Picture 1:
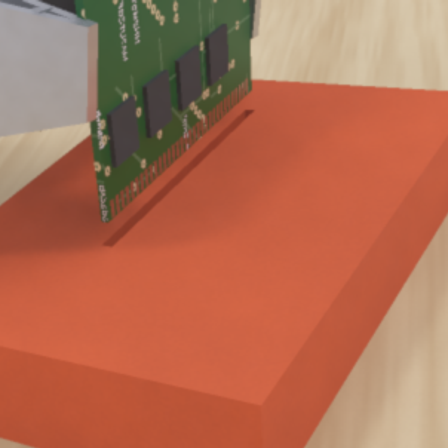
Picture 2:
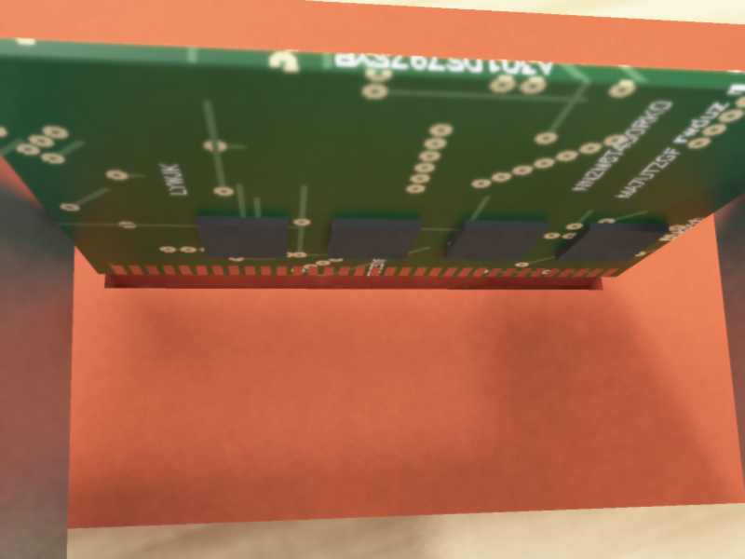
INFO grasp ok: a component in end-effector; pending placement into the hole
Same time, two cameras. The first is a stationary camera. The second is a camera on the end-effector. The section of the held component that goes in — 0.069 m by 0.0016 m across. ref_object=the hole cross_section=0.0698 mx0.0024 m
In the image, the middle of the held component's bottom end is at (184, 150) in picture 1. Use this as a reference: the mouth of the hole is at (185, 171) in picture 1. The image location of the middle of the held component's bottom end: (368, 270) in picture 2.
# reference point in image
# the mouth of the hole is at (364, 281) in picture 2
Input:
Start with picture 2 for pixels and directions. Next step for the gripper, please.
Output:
It's lined up and straight, so slide it straight in.
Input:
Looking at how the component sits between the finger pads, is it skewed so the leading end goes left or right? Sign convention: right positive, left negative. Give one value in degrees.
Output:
-8
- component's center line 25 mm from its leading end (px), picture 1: (176, 31)
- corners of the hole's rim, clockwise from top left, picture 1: (103, 243), (244, 110), (253, 111), (113, 245)
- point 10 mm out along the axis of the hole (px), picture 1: (182, 126)
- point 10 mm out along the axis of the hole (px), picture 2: (373, 258)
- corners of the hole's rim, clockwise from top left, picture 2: (110, 271), (597, 274), (599, 290), (109, 288)
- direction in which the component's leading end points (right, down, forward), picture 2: [-0.12, 0.29, 0.95]
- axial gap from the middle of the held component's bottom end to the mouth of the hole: 4.8 mm
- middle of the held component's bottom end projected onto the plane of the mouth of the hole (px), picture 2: (364, 281)
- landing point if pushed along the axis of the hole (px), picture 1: (185, 171)
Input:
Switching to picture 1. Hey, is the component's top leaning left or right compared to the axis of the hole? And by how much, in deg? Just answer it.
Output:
0 degrees
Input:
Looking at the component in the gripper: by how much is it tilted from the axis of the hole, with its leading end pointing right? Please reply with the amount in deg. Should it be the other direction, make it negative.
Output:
0
